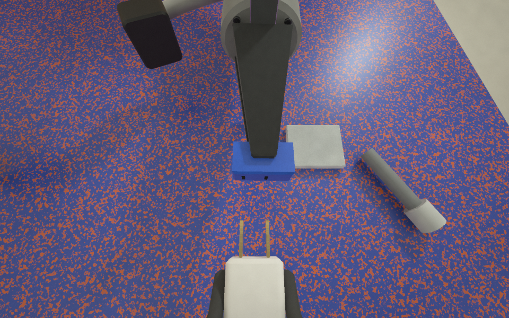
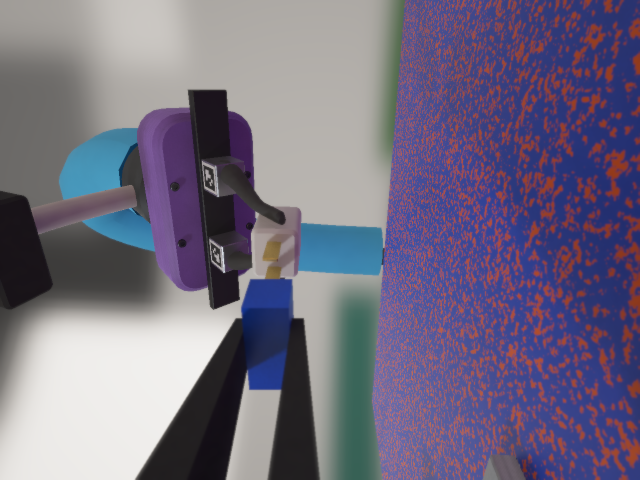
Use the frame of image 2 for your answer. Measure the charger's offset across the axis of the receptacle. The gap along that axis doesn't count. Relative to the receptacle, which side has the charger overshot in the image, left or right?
Left
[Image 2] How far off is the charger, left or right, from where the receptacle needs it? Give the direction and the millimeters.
4.1 mm left
